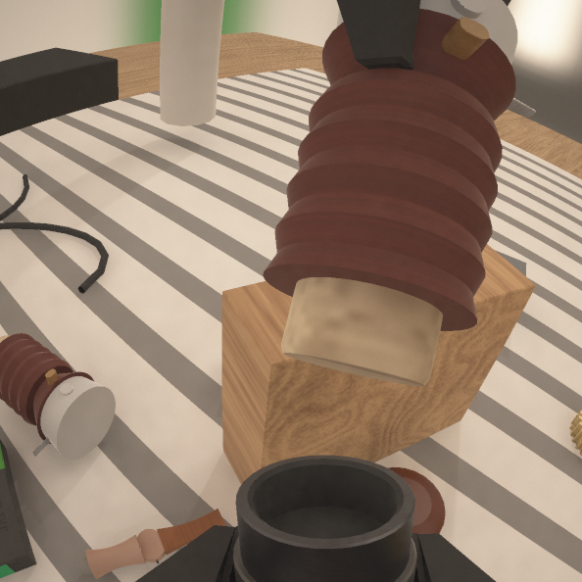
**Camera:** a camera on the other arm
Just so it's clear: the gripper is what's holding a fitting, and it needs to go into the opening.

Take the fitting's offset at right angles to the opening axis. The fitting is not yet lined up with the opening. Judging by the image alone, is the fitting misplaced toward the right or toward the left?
Toward the right
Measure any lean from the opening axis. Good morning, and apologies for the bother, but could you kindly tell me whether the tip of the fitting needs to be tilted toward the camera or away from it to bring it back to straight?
Away
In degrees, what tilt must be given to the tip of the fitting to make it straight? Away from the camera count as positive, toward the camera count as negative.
+19°
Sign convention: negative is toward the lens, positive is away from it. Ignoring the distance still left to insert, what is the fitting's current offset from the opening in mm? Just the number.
-3.0
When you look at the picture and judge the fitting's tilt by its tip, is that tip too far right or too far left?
The tip is too far left.
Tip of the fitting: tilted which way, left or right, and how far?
12° to the left
